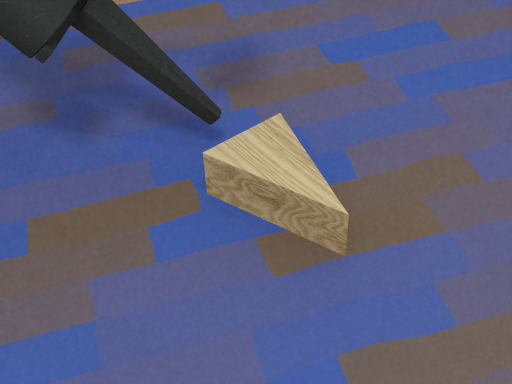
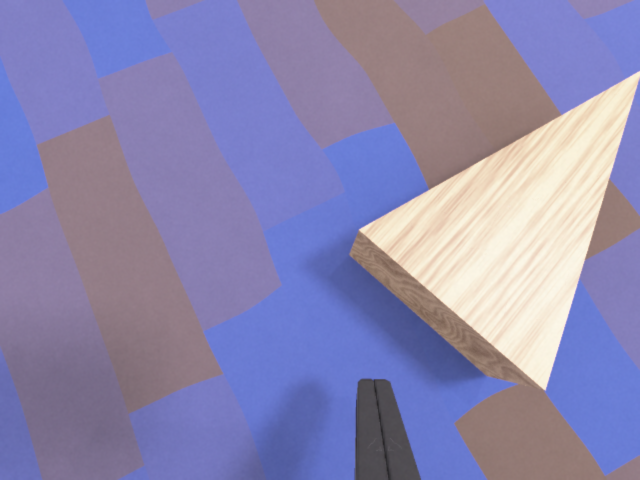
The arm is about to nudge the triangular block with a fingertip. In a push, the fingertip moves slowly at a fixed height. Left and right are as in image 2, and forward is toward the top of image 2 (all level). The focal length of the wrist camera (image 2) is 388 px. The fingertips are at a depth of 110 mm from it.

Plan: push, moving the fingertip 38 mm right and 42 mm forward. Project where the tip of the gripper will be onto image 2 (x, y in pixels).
(490, 244)

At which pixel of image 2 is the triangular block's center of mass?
(492, 234)

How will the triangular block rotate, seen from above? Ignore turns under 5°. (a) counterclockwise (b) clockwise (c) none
c

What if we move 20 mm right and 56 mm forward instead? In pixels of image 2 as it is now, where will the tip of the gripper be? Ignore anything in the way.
(429, 201)

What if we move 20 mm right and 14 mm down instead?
(429, 383)

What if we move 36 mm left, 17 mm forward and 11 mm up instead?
(239, 328)

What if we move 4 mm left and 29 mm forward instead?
(356, 287)

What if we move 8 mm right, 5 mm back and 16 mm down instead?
(389, 399)

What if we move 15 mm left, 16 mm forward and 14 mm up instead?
(318, 332)
